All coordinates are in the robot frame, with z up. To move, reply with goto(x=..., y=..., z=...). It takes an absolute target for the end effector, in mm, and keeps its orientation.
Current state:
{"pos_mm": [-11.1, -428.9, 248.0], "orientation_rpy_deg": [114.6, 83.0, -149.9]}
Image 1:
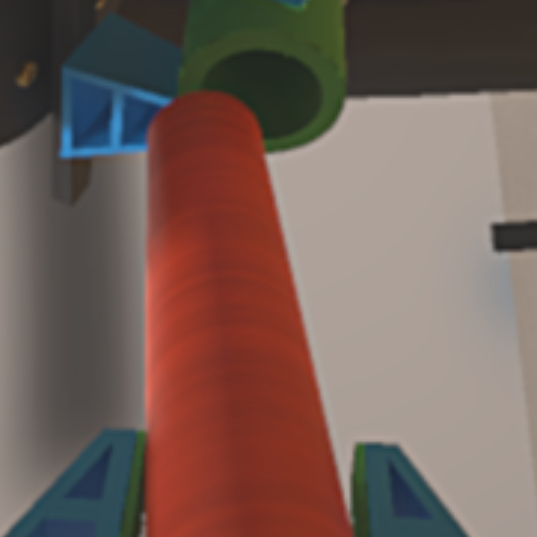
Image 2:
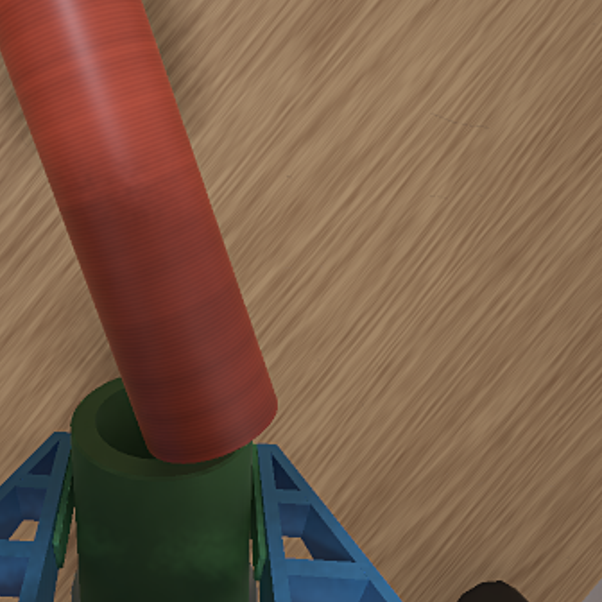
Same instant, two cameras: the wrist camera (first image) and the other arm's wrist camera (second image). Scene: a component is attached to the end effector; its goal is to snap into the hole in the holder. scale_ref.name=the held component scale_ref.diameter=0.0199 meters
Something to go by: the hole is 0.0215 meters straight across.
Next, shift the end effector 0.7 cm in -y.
goto(x=-11.1, y=-435.9, z=248.0)
